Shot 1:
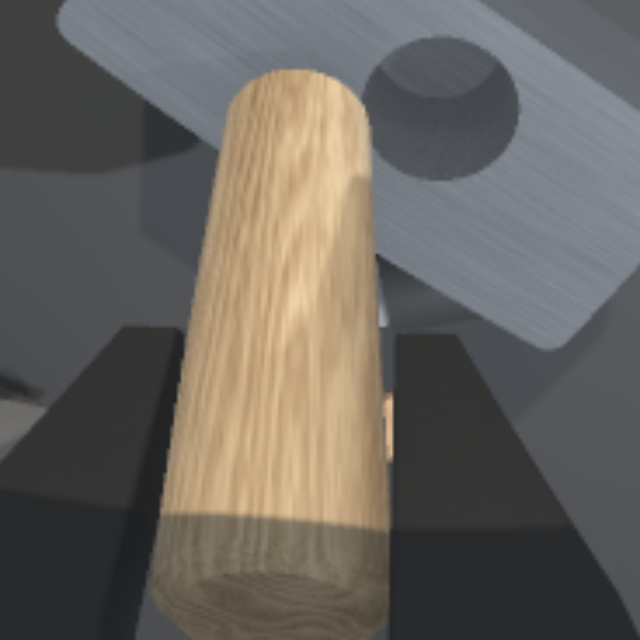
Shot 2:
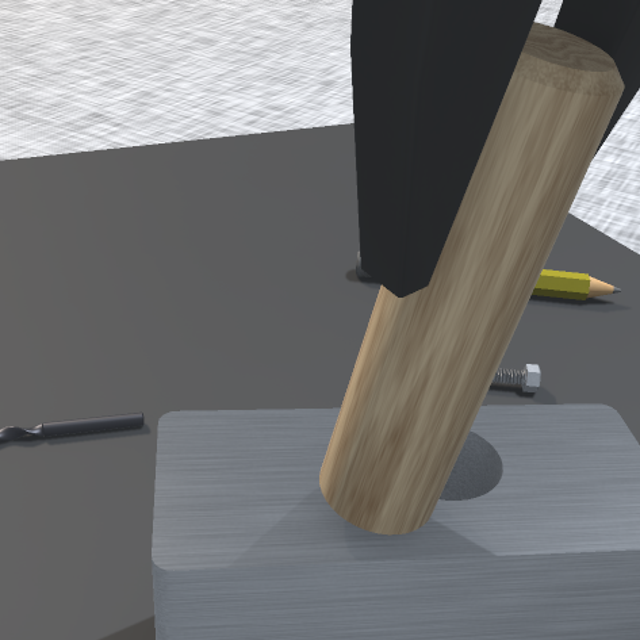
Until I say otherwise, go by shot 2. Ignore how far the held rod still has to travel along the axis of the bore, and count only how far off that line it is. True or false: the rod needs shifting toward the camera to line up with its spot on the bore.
False

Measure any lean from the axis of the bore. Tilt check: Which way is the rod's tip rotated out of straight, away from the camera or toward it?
The tip is rotated 2° away from the camera.

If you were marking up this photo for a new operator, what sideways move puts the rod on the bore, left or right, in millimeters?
Right, 11 mm

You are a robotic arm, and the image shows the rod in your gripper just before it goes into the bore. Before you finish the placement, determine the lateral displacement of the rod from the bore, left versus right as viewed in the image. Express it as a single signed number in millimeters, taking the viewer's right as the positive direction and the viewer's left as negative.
-11 mm

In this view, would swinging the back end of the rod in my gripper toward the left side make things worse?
No

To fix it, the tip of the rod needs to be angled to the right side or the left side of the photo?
It needs to be angled to the right side.

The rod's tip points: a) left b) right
a
